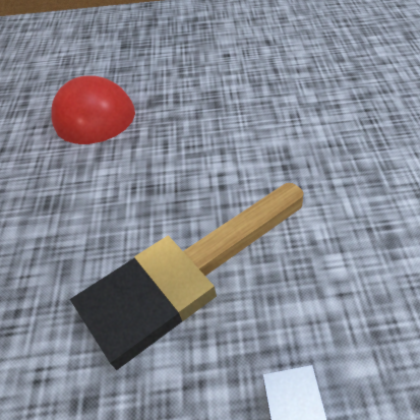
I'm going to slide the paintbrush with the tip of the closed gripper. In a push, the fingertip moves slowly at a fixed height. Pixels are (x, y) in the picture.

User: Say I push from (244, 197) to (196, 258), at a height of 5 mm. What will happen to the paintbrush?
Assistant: It slides, and turns clockwise by about 10° (seen from above).
